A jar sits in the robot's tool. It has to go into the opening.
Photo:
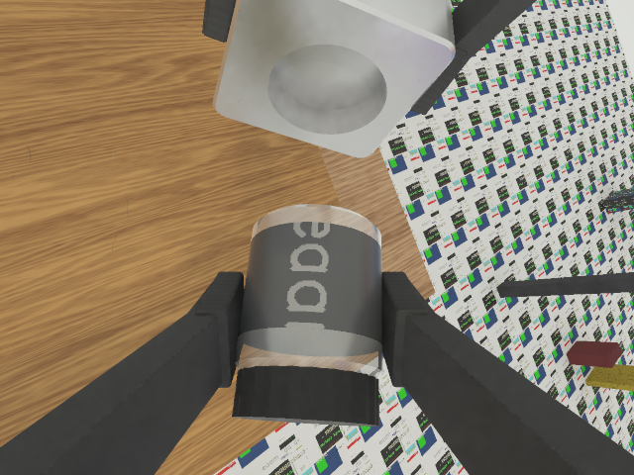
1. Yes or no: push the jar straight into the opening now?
No. Shift the jar 4.2 mm to the near side. Then guide it straight in.
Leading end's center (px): [317, 232]
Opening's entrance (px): [326, 95]
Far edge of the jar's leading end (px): [315, 254]
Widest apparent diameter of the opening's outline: 120 px
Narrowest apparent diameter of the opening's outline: 89 px
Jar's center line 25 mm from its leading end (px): [312, 304]
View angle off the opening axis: 45.3°
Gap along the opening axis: 57.8 mm
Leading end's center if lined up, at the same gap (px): [315, 226]
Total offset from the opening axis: 4.3 mm
